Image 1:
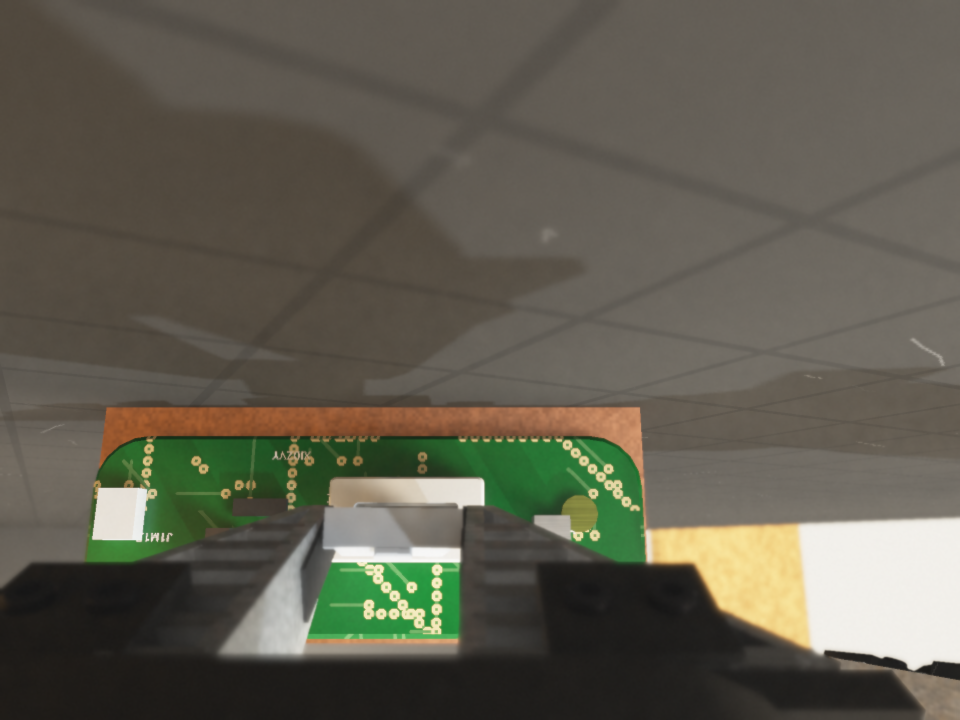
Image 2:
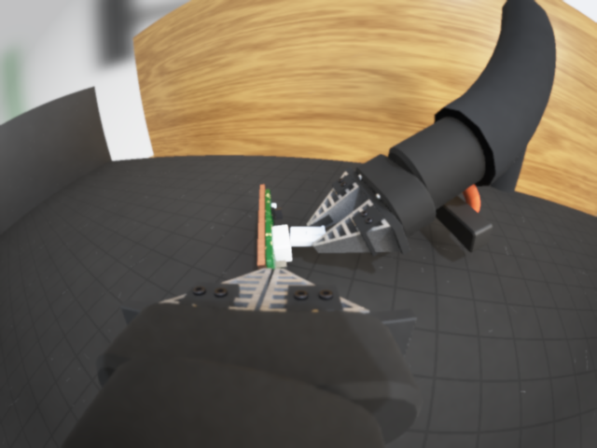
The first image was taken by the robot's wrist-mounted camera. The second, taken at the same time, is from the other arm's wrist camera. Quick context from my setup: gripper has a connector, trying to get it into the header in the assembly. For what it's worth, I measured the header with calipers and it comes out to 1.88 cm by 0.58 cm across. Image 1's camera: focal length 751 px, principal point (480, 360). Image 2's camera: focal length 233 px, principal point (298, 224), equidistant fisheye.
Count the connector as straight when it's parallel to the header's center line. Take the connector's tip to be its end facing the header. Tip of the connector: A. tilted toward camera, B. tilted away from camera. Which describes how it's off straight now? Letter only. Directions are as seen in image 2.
B
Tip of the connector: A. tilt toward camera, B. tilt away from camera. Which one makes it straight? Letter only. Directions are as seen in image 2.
A
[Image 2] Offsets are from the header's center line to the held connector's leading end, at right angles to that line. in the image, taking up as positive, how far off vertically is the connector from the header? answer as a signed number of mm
+4.4 mm
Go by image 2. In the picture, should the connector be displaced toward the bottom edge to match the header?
Yes
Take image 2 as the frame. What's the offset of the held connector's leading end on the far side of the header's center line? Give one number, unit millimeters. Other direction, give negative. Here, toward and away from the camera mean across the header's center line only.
-0.8
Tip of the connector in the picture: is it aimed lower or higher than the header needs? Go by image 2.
higher
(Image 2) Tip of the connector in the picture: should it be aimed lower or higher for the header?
lower
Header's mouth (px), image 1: (405, 518)
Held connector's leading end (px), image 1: (392, 541)
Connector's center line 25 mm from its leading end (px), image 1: (393, 528)
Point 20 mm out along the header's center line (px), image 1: (393, 513)
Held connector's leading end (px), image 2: (290, 236)
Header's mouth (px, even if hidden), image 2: (289, 242)
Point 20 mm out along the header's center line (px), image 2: (315, 239)
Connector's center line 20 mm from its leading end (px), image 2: (316, 236)
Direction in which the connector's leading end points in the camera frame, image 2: [-1.00, 0.01, 0.00]
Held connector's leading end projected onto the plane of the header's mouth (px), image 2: (288, 236)
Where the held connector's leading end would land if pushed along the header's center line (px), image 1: (393, 541)
